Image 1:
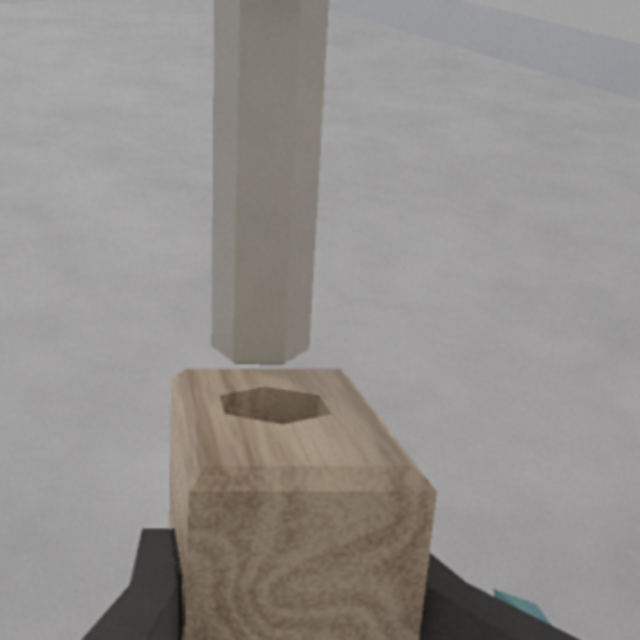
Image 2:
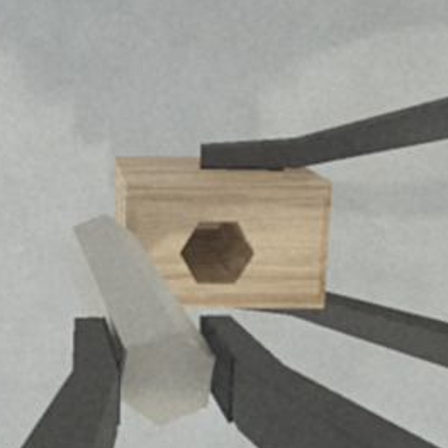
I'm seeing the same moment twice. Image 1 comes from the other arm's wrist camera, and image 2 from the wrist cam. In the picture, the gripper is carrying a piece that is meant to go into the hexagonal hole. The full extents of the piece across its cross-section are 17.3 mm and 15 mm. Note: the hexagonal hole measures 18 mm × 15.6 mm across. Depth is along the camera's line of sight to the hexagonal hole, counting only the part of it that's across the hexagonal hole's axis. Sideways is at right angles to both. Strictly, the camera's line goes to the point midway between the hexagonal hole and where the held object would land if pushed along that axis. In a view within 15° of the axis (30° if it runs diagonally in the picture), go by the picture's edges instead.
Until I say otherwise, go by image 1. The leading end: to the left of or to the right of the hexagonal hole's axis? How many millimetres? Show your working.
Leading end at x=259, y=350, hexagonal hole at x=273, y=404
Gap along the axis ≈ 0.9 mm
Pushed straight in, it lands at x=259, y=354
Its miss has a component of 16.6 px to the left
Scale that way ≈ 6.14 px/mm
Offset = 16.6 / 6.14 = 2.7 mm
Final answer: 2.7 mm left

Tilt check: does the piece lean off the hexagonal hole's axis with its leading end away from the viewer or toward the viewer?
Away

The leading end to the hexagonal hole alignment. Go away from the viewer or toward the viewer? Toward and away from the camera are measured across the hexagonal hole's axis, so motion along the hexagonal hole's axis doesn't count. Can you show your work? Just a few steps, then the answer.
Image 1: leading end at x=259, y=350, hexagonal hole at x=273, y=404
Image 2: leading end at x=99, y=247, hexagonal hole at x=217, y=253
Let g be the gap along the axis, d the offset away from image 1's camera, and s the offset to the right in image 1
s ≈ -2.7 mm
In image 1 it looks 9.6 mm out along the axis: 0.95 g + 0.32 d = 9.6
In image 2 it looks -15.9 mm out along the axis: 0.31 g - 0.65 d - 0.69 s = -15.9
Solving: g = 0.8 mm, d = 27.7 mm
Final answer: Toward

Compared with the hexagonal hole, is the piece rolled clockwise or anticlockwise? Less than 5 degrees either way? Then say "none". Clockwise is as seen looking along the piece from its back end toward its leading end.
Anticlockwise
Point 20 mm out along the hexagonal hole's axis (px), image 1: x=281, y=272
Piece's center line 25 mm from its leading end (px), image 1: x=264, y=209
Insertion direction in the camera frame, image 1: [0.00, 0.94, 0.34]
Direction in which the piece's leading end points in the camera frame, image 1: [0.03, 0.90, 0.44]
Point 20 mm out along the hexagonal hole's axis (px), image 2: x=233, y=277
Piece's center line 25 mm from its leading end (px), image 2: x=117, y=281
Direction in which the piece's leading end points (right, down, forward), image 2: [-0.06, -0.24, 0.97]
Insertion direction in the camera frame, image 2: [0.04, -0.21, 0.98]
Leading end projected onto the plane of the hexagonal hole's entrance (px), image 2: x=99, y=246

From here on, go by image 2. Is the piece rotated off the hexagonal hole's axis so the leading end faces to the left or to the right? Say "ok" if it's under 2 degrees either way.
Left

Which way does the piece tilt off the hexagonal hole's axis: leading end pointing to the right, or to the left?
Left
